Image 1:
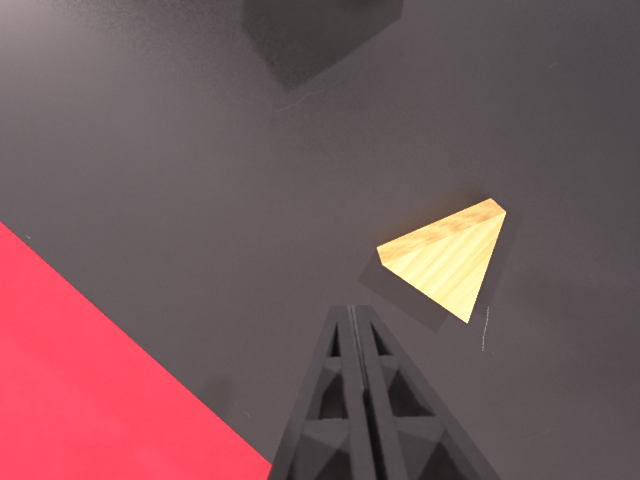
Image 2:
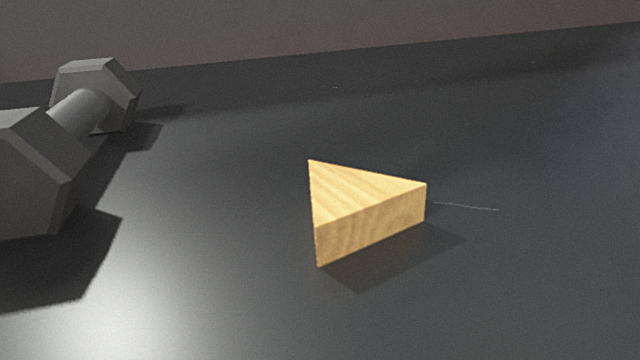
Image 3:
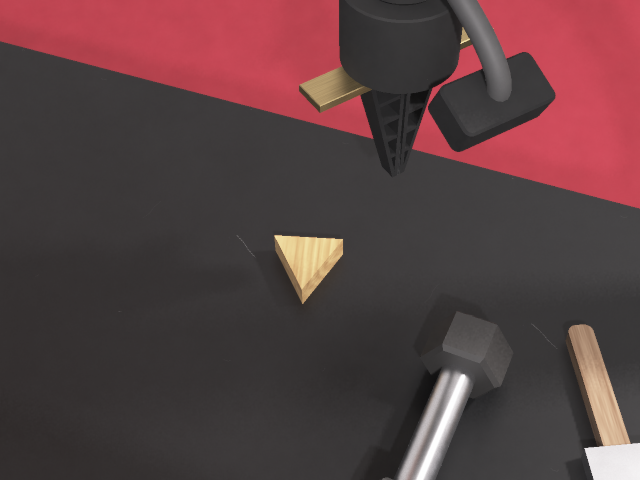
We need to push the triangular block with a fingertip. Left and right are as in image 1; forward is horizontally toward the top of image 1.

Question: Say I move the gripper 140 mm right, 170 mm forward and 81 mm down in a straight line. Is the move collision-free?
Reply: No.
